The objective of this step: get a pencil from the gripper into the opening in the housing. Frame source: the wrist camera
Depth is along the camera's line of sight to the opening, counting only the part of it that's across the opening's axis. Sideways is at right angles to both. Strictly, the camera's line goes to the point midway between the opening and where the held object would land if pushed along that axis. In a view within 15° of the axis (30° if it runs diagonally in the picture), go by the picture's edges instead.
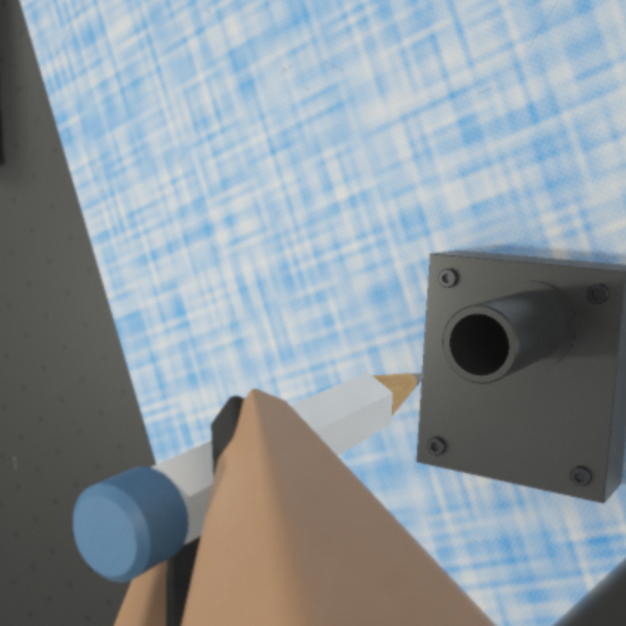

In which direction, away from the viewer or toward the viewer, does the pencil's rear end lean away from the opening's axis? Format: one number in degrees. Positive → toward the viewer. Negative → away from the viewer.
1
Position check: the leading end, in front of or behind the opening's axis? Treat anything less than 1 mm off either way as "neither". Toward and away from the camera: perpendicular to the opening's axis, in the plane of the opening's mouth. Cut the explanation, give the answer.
Behind
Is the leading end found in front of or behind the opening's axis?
Behind
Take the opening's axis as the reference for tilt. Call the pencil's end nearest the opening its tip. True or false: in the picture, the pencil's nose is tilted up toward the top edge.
True
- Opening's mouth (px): [478, 344]
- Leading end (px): [421, 375]
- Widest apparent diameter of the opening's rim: 63 px
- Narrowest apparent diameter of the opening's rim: 58 px
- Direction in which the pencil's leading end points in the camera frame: [0.51, -0.14, 0.85]
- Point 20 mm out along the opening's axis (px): [438, 359]
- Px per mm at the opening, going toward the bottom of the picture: 5.1
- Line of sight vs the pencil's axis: 26°
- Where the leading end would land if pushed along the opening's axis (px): [460, 360]
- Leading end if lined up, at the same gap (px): [440, 358]
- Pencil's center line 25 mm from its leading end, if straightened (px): [357, 400]
